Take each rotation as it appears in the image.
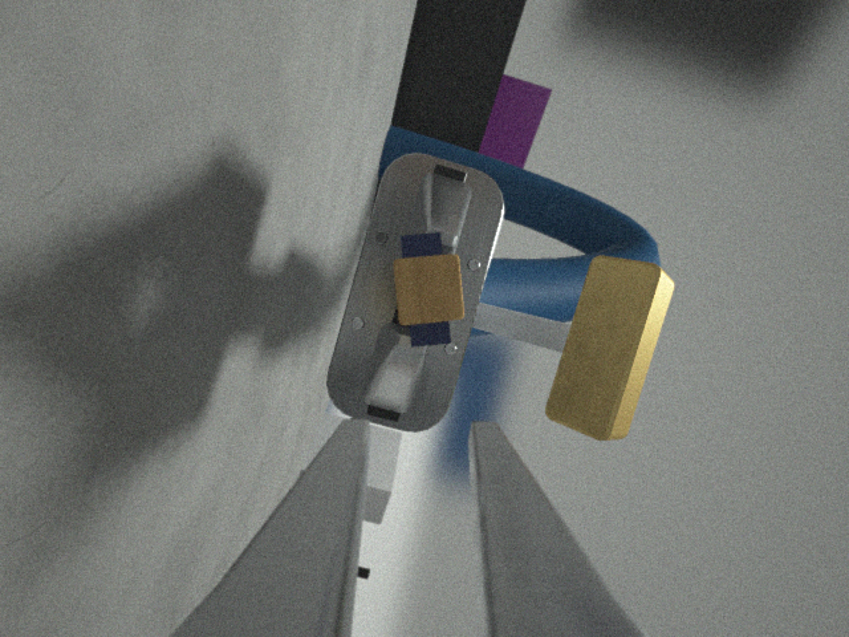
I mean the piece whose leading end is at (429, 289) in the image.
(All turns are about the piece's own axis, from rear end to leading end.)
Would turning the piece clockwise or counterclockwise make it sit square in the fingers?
Clockwise

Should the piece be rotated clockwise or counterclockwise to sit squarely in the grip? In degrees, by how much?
Clockwise, 21°
